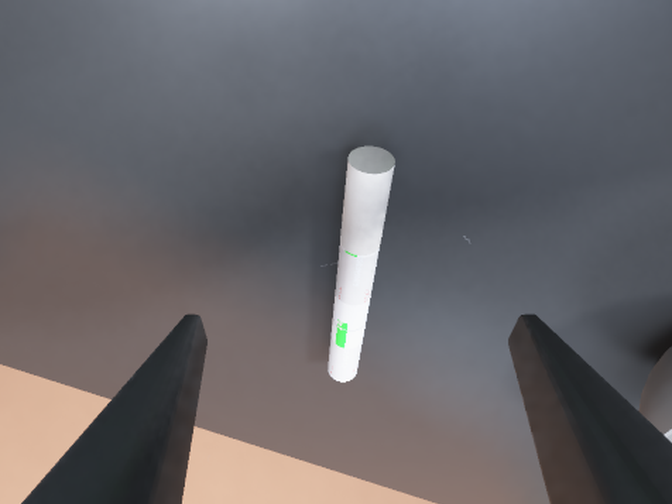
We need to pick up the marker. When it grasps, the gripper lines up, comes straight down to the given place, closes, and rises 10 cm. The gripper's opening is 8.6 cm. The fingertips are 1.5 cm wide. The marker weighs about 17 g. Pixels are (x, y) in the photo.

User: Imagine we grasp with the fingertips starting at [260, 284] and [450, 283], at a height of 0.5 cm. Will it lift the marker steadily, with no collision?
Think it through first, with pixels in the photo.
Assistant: Way in: clear.
The fingers overlap it by 1.1 cm from their tips.
Width at the pads: 1.6 cm
Once gripped, the pads press on it head-on.
Weight: about 17 g
Center of mass: [353, 287], 0.1 cm horizontally from the middle of where it's gripped
The pads can hold that.
Answer: Yes
